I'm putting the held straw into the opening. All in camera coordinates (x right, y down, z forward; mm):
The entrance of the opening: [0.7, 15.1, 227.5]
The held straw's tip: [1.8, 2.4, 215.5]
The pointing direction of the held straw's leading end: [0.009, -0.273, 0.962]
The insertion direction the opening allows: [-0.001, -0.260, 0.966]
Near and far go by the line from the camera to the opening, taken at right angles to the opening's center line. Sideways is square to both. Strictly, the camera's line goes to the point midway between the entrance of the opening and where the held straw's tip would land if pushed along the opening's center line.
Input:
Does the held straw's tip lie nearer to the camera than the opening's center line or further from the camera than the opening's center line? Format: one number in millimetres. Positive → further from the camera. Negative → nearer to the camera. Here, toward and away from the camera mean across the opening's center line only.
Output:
-15.3
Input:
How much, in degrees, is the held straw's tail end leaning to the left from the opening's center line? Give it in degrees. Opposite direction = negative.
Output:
1
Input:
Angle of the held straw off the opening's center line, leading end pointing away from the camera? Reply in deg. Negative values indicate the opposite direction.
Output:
-1
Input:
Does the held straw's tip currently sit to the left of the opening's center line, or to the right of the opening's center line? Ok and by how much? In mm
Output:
1.4 mm right
